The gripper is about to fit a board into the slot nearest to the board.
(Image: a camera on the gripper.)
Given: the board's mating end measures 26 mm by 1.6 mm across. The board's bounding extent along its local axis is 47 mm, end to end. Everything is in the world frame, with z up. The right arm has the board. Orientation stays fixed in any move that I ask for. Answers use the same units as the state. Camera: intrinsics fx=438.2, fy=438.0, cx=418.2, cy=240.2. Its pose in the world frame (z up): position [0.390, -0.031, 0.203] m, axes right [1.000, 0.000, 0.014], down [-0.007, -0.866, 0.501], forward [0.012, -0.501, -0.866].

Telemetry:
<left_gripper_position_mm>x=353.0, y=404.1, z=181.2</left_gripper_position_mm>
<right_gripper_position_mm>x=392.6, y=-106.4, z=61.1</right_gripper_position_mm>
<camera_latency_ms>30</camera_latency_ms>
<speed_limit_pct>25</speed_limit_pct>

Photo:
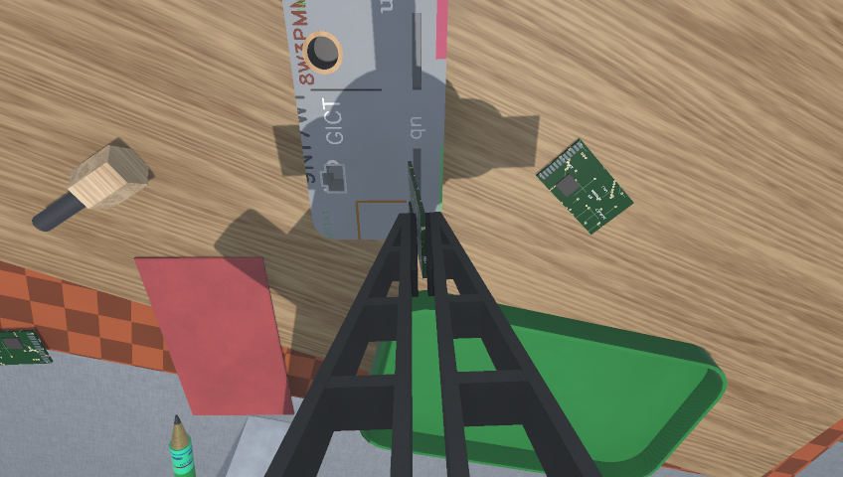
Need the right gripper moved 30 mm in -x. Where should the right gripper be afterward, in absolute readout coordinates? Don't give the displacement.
x=362.6, y=-106.4, z=61.1
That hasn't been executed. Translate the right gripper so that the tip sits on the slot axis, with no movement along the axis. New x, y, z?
x=395.5, y=-106.5, z=61.1
